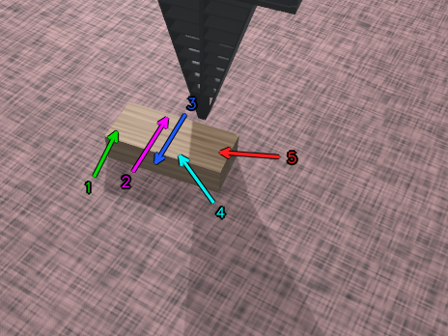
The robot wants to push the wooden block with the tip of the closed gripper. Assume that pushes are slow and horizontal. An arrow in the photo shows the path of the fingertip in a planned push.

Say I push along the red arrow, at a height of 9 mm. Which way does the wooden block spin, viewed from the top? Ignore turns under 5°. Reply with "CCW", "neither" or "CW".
neither
